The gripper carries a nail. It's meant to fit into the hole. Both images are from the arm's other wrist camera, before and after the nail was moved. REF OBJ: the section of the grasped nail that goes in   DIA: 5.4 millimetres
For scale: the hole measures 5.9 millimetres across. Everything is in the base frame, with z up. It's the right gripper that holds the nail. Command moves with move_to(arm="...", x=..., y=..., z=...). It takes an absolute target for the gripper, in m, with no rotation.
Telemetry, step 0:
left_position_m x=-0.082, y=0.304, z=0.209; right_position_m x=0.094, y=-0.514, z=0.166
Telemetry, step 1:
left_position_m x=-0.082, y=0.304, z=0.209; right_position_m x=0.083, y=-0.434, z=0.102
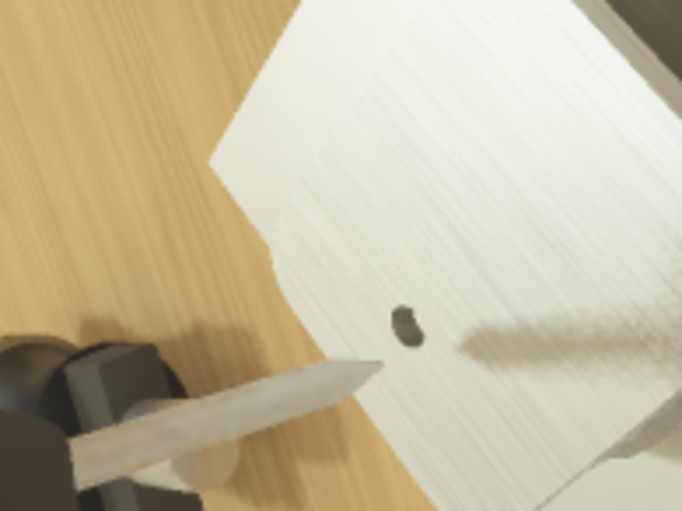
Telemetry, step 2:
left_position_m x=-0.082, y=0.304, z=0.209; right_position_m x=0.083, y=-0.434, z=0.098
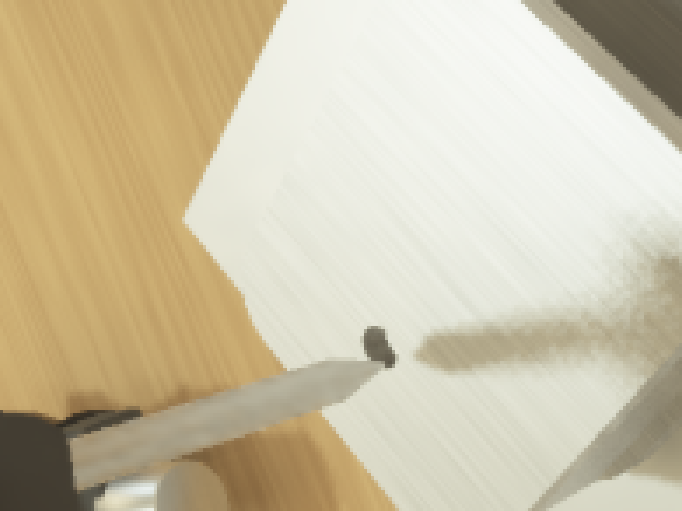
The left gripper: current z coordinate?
0.209
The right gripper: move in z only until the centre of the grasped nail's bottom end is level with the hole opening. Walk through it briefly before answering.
Now at x=0.083, y=-0.434, z=0.098
Move by x=0.000, y=0.000, z=-0.004
x: 0.083 + 0.000 = 0.083
y: -0.434 + 0.000 = -0.434
z: 0.098 - 0.004 = 0.094
So: move_to(arm="right", x=0.083, y=-0.434, z=0.094)
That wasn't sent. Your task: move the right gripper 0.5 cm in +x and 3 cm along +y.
move_to(arm="right", x=0.088, y=-0.404, z=0.098)
